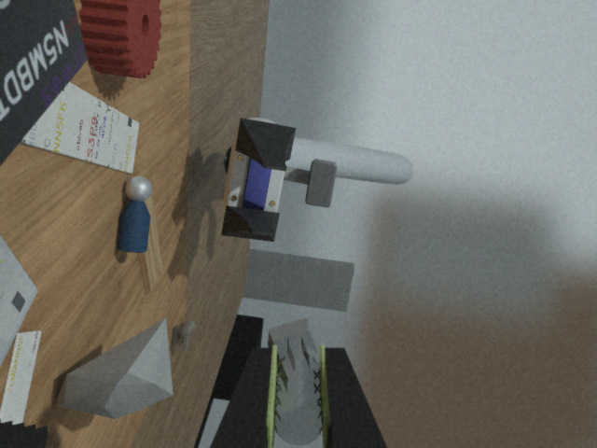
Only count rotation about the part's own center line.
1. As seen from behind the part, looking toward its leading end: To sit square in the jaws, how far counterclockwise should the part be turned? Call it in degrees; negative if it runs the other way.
-18
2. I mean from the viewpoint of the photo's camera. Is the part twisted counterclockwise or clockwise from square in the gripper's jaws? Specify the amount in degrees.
counterclockwise, 18°
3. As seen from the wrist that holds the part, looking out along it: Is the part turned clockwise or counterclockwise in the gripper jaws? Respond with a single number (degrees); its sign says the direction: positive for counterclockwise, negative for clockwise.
18
